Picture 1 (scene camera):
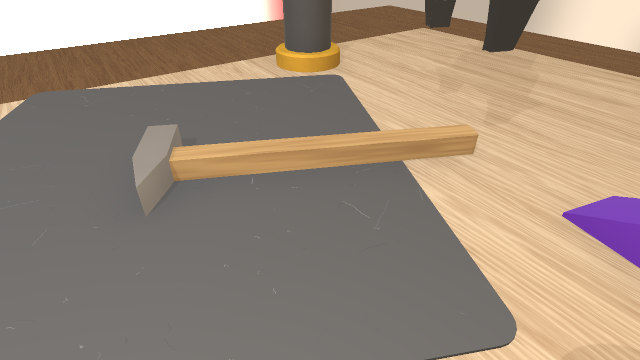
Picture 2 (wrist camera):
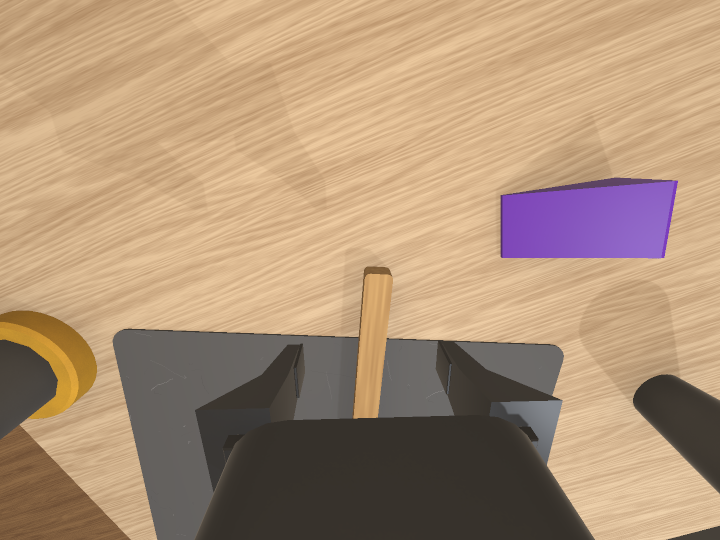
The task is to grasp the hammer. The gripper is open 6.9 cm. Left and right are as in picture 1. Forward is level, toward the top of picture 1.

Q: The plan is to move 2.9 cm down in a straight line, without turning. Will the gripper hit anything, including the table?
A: No.
